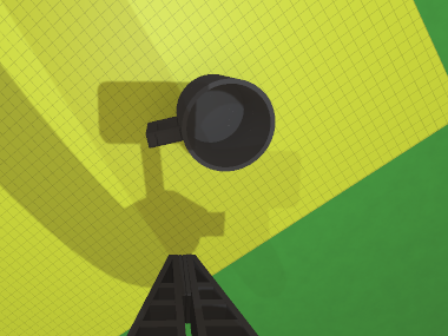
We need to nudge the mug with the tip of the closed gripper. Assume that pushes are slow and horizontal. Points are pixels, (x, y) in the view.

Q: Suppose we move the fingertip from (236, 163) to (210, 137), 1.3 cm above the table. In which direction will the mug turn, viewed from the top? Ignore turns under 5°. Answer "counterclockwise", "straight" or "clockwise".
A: clockwise
